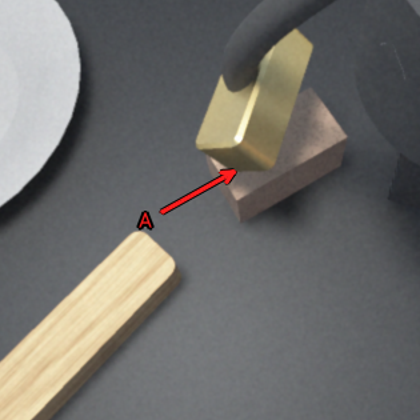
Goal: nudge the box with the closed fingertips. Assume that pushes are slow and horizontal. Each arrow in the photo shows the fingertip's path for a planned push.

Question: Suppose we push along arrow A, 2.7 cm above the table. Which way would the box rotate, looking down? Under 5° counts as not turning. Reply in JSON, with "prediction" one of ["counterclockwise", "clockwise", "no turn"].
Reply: {"prediction": "no turn"}
